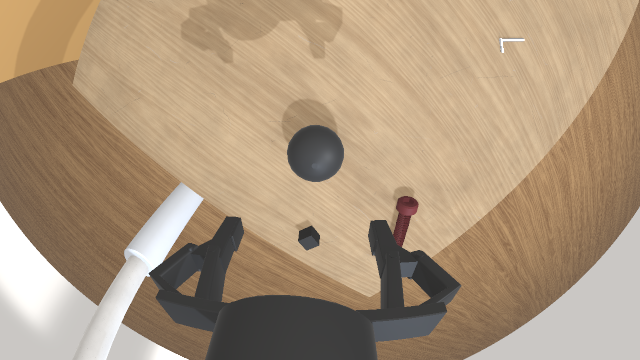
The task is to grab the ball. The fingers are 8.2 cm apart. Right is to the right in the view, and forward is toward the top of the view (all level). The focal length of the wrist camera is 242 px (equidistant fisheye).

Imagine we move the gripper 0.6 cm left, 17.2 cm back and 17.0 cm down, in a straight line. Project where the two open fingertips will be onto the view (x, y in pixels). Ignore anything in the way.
(286, 238) and (337, 240)

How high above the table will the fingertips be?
-0.6 cm

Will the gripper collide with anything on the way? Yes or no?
Yes

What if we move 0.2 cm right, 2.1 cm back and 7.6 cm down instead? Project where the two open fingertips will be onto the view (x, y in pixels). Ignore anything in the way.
(270, 191) and (356, 192)

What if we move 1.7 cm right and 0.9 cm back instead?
(269, 235) and (392, 237)
